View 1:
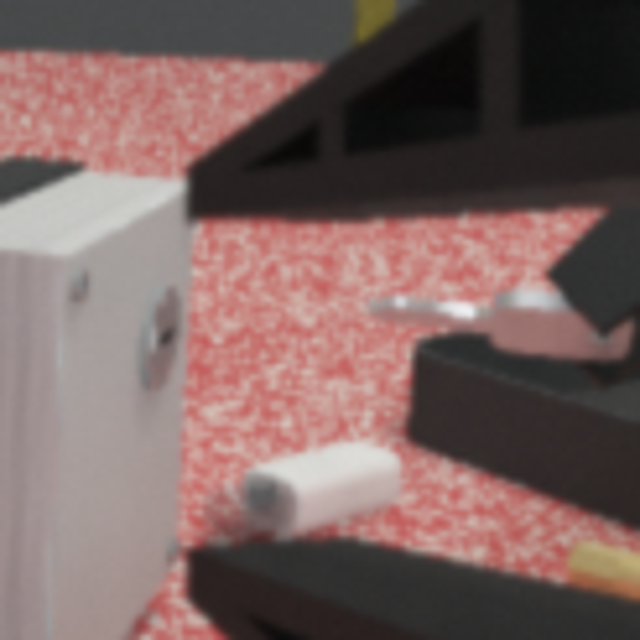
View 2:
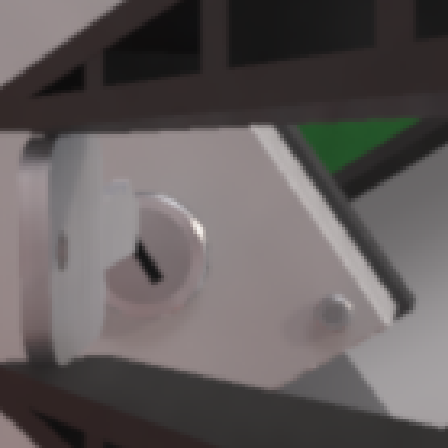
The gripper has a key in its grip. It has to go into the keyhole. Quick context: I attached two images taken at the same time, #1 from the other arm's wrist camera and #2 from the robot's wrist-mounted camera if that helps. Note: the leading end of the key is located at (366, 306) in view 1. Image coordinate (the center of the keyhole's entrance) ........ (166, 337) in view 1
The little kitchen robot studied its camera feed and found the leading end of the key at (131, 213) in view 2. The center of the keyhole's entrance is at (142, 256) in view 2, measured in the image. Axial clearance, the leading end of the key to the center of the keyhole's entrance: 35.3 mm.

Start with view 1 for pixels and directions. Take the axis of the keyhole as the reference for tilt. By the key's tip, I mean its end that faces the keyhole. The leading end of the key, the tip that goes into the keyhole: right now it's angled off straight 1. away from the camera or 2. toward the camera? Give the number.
2
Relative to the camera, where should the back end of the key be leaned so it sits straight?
Toward the camera
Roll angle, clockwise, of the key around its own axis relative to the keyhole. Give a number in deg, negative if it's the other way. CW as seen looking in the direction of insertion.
33.0
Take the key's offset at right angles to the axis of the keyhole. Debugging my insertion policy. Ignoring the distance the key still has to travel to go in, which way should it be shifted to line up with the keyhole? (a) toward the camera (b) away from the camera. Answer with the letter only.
b
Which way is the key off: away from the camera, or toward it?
toward
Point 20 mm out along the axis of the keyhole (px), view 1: (277, 350)
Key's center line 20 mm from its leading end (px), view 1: (488, 318)
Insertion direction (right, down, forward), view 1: [-0.95, -0.10, 0.30]
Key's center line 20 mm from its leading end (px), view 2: (93, 230)
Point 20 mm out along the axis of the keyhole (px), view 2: (109, 269)
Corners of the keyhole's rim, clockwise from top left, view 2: (119, 234), (132, 226), (165, 278), (153, 285)
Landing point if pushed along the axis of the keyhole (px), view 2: (186, 199)
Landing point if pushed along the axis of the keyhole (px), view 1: (163, 285)
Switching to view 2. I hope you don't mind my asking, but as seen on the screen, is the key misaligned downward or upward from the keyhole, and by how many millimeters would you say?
Upward, 9 mm
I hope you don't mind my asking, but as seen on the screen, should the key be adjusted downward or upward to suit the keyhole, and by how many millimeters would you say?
Downward, 9 mm
